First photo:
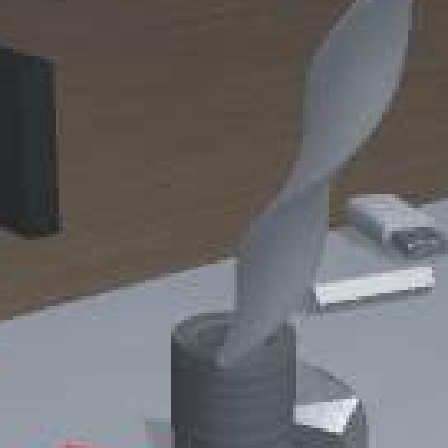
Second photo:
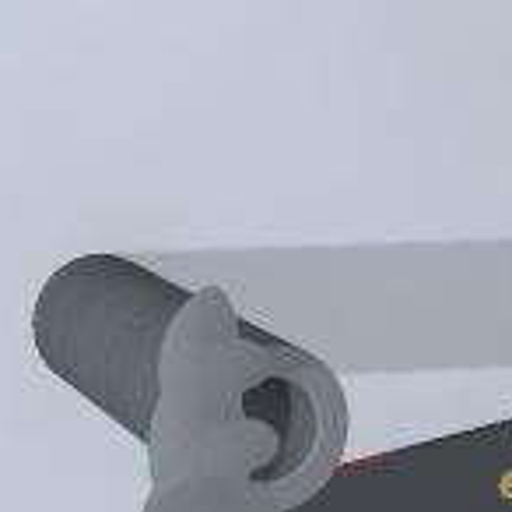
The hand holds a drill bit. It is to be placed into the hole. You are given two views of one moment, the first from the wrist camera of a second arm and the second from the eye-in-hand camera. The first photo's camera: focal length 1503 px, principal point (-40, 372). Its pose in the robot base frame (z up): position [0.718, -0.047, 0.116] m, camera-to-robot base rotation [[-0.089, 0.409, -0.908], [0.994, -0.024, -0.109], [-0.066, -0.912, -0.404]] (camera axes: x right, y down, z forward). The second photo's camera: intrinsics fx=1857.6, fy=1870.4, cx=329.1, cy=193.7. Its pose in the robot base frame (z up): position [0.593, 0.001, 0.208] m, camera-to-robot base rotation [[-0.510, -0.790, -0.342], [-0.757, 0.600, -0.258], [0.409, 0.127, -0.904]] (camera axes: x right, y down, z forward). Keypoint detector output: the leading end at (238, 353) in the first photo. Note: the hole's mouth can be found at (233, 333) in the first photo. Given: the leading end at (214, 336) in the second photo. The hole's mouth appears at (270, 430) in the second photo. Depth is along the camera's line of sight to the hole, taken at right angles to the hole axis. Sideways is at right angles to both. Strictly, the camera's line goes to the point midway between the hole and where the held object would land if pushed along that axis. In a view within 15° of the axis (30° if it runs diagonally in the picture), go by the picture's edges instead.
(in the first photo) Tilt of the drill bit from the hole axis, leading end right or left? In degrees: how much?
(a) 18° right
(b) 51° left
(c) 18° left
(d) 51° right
c
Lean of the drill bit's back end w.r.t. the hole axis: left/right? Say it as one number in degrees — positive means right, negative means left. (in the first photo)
18
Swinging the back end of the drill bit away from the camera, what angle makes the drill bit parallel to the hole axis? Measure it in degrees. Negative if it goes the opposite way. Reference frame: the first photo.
10
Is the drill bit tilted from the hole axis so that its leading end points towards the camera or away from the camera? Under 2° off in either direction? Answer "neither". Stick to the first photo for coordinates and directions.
away
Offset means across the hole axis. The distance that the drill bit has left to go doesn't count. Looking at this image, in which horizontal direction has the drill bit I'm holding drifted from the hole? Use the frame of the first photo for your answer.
To the right.
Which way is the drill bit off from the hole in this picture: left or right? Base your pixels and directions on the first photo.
right
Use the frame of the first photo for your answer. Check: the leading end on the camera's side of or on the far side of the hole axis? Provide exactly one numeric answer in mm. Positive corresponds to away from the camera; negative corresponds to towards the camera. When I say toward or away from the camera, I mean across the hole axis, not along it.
-13.7
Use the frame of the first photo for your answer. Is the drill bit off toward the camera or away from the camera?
toward the camera
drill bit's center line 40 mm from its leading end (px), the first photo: (343, 100)
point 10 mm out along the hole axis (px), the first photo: (234, 271)
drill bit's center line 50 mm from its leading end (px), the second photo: (213, 481)
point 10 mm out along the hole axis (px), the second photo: (307, 454)
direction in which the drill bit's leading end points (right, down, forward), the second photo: [-0.06, -0.15, 0.99]
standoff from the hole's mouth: 2.8 mm
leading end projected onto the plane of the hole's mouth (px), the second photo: (205, 330)
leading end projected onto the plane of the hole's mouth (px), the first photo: (238, 371)
